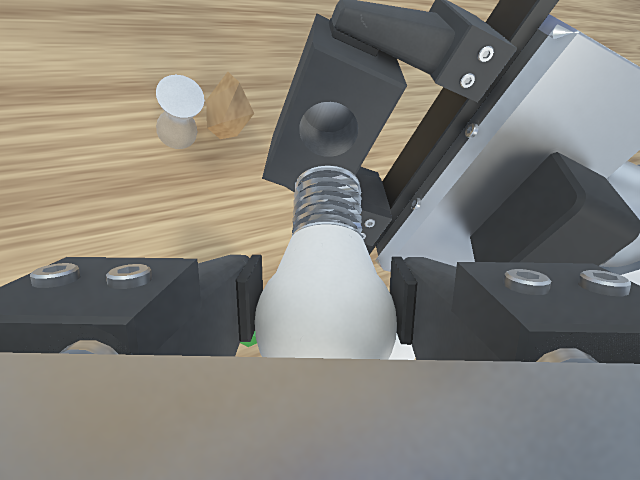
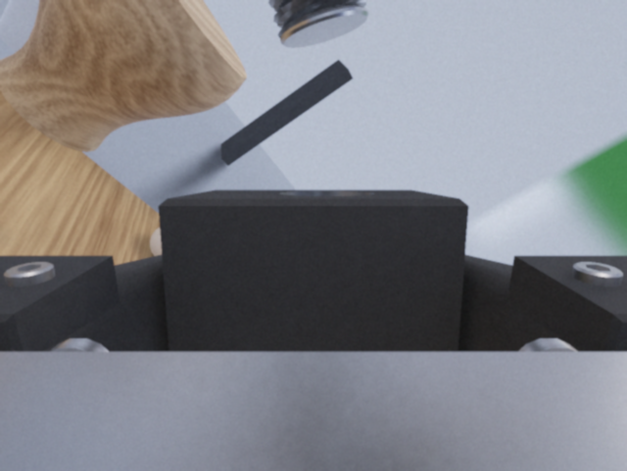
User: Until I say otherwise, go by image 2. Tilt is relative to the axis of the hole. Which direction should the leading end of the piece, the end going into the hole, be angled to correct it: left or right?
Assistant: left

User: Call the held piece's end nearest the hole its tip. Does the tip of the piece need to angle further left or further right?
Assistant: Further left

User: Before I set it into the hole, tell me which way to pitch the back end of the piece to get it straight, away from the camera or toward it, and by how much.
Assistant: Away from the camera by 7.2°

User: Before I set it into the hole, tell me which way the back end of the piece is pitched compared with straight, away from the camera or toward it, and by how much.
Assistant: Toward the camera by 7.2°
